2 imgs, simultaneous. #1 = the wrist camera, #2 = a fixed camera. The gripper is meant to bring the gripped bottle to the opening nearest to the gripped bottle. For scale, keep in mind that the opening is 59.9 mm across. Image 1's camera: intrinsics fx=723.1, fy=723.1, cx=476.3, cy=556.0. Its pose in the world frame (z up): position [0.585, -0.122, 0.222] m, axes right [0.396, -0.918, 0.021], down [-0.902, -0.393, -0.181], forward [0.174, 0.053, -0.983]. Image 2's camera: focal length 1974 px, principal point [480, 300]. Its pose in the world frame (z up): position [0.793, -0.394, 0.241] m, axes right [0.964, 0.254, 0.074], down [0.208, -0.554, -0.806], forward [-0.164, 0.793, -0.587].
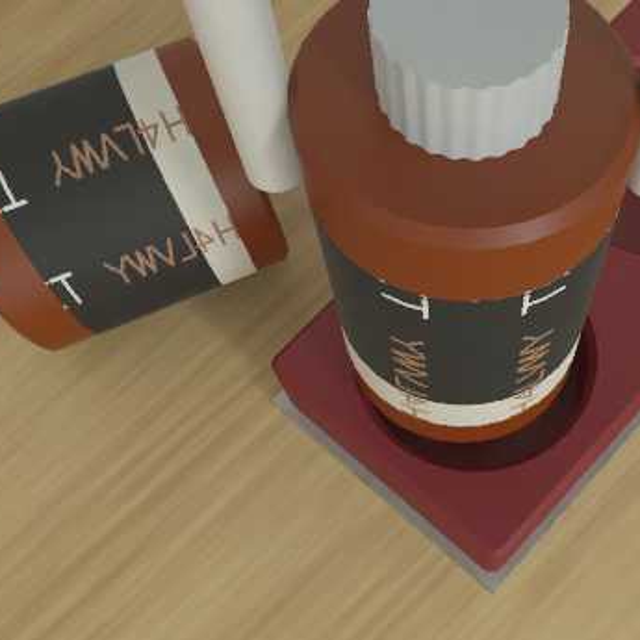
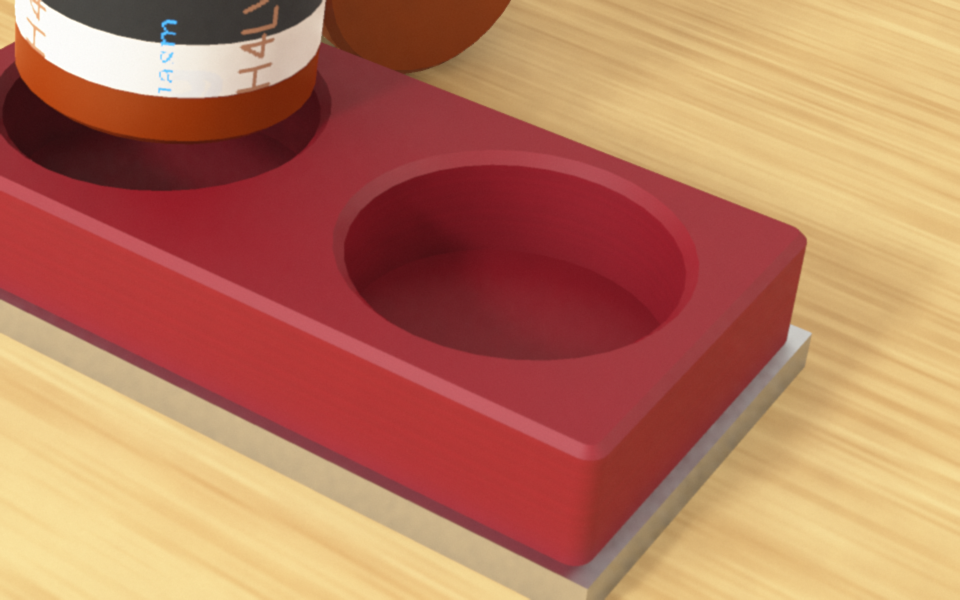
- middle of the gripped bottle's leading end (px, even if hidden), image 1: [461, 342]
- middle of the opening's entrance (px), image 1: [475, 353]
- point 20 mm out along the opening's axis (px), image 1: [476, 314]
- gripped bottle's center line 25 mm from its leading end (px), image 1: [462, 281]
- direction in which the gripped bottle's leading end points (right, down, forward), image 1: [-0.03, 0.26, 0.97]
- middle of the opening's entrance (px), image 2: [163, 98]
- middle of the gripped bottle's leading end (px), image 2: [166, 69]
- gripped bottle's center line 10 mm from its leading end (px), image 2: [170, 23]
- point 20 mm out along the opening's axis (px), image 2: [160, 4]
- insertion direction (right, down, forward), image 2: [-0.07, 0.81, 0.59]
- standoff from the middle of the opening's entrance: 4.3 mm
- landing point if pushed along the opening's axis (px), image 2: [167, 89]
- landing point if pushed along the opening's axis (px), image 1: [461, 350]
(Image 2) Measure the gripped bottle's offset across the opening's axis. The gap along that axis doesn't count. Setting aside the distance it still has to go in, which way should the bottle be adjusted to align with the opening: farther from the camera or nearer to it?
Nearer
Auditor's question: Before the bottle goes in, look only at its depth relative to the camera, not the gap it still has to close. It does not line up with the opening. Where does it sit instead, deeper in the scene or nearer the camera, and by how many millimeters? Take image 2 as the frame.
Deeper in the scene, 3.6 mm
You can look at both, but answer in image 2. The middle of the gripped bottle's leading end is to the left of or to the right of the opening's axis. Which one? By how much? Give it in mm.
0.8 mm right
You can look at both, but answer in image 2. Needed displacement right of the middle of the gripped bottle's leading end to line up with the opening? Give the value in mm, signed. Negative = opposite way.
-0.8
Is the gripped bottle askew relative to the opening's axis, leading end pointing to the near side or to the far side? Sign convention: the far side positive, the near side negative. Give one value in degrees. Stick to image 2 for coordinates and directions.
0.7
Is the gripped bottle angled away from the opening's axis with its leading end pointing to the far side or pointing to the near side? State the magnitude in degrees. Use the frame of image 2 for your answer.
0.7 degrees to the far side
